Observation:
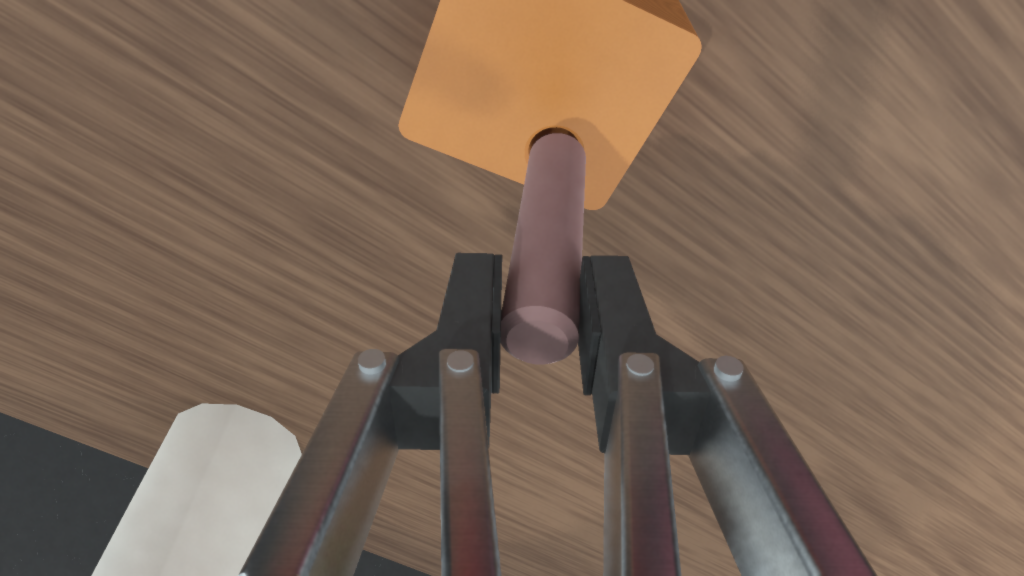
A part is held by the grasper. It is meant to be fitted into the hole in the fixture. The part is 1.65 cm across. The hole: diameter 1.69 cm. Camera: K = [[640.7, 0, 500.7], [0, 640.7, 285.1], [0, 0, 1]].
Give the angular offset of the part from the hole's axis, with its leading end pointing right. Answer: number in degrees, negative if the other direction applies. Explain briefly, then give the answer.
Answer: Leading end at x=557, y=155
50 mm back along its center line: x=546, y=259
If it were straight, that would be at x=561, y=261
The difference has a component of 15.3 px left
At about 4.29 px/mm, that's 15.3 / 4.29 = 3.6 mm
Its back end leans asin(3.6 / 50) = 4° that way, so its leading end points right
Answer: 4

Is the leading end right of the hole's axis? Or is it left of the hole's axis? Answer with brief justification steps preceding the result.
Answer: Leading end at x=557, y=155, hole at x=554, y=152
Gap along the axis ≈ 19.0 mm
Pushed straight in, it lands at x=556, y=126
Its miss has a component of 3.3 px right
Scale that way ≈ 3.13 px/mm
Offset = 3.3 / 3.13 = 1.1 mm
Answer: right

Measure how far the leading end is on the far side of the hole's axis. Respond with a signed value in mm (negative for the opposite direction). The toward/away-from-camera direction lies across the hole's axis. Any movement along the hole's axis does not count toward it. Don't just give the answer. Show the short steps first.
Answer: Leading end at x=557, y=155, hole at x=554, y=152
Gap along the axis ≈ 19.0 mm
Pushed straight in, it lands at x=556, y=126
Its miss has a component of 26.5 px toward the camera
Scale that way ≈ 2.84 px/mm
Offset = 26.5 / 2.84 = 9.3 mm
Answer: -9.3

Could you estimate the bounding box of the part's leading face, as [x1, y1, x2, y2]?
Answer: [536, 136, 579, 174]

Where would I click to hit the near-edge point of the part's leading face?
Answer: x=557, y=136

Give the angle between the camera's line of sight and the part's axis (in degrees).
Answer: 29 degrees

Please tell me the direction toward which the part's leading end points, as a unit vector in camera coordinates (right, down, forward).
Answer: [0.12, -0.64, 0.76]

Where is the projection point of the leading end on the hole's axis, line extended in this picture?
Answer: x=555, y=183
